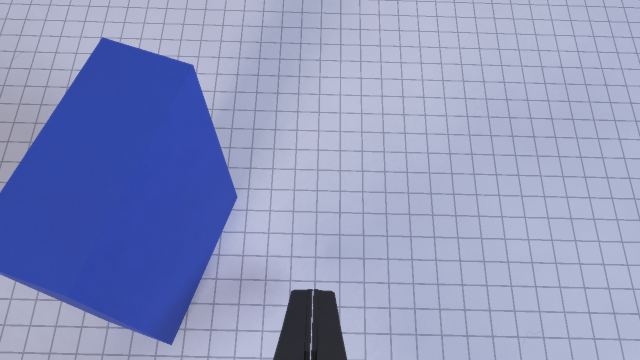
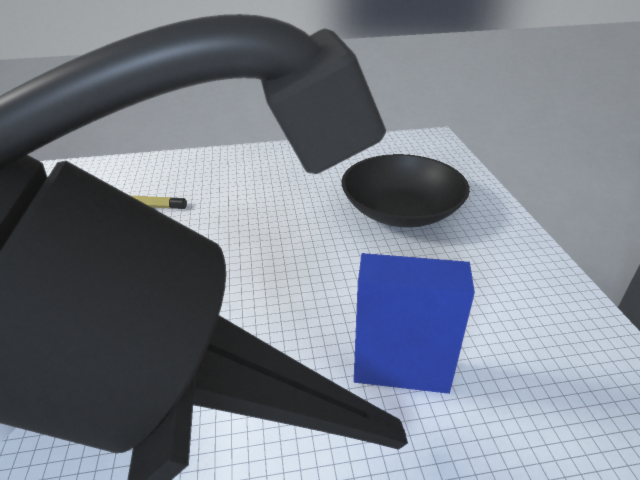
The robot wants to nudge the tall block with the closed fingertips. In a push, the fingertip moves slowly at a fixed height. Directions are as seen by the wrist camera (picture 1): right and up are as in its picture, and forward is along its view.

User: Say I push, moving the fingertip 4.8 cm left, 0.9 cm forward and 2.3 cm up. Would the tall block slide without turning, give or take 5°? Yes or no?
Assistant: No
